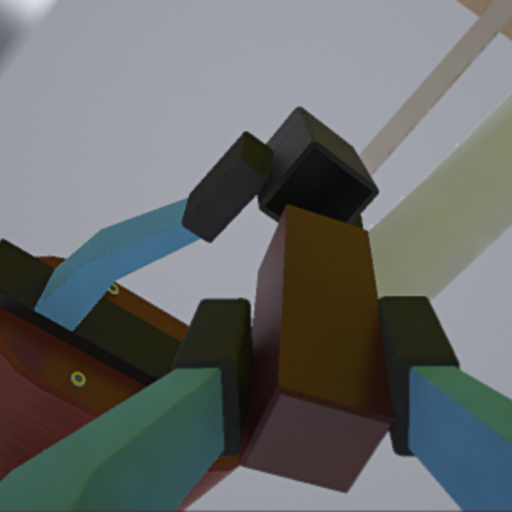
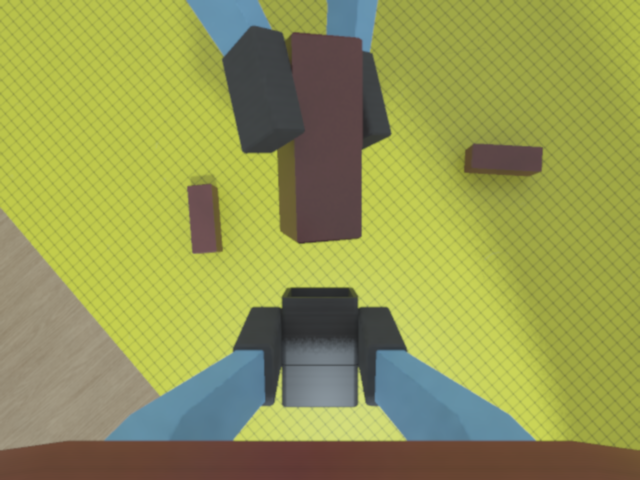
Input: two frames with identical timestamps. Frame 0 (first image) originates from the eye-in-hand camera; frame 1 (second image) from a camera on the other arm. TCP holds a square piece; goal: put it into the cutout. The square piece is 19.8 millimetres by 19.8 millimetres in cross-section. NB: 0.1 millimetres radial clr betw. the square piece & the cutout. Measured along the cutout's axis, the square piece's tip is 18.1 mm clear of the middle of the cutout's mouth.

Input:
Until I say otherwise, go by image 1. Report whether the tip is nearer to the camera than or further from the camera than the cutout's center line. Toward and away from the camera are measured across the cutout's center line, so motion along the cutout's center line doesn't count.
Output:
Further
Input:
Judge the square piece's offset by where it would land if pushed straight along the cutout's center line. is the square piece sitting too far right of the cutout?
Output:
no
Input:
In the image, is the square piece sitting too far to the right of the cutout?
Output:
No
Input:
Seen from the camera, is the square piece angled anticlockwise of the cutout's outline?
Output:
Yes
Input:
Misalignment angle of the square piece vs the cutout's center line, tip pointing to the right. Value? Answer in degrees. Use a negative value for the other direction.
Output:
9
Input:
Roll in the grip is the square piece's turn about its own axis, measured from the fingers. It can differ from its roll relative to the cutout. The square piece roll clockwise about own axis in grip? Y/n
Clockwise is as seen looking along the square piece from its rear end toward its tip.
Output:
Yes
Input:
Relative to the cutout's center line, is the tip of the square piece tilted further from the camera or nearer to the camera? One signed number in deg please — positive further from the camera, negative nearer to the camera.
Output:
-5
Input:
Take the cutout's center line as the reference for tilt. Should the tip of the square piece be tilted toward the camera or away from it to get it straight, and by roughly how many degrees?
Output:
Away from the camera, 5°
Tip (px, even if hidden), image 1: (311, 249)
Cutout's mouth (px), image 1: (319, 199)
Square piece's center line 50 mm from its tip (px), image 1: (314, 420)
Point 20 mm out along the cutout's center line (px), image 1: (331, 233)
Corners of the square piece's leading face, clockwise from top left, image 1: (288, 206), (363, 230), (333, 289), (262, 267)
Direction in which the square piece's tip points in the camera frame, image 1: [0.02, -0.50, 0.87]
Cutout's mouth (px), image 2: (320, 291)
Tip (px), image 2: (318, 236)
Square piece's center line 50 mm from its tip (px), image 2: (316, 63)
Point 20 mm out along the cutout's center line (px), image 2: (320, 230)
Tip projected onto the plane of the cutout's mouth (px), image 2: (318, 294)
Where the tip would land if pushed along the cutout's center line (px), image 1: (302, 216)
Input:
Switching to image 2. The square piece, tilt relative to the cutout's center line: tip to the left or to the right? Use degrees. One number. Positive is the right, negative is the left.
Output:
1
